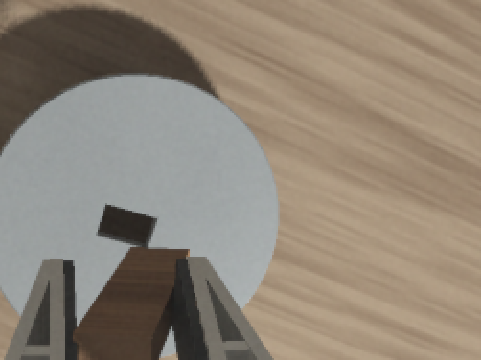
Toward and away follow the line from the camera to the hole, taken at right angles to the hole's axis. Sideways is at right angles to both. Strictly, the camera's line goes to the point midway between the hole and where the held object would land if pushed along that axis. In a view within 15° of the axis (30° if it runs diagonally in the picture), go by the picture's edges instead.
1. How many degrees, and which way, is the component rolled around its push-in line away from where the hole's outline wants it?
17.0° counterclockwise.

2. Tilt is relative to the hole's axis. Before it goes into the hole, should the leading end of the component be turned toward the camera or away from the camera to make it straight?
toward

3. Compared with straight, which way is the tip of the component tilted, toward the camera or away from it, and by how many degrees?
Away from the camera, 7.1°

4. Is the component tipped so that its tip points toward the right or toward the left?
Its tip points toward the right.

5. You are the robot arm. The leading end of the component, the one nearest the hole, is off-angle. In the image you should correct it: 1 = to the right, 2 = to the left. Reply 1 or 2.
2

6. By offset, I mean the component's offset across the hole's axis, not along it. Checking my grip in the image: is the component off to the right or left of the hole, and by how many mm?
Right, 3.1 mm

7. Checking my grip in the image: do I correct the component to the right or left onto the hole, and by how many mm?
Left, 3.1 mm

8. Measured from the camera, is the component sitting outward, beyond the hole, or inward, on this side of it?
Inward

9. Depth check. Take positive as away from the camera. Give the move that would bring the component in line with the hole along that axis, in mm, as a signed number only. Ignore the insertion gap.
+2.3

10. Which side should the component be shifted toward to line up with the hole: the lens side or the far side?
the far side
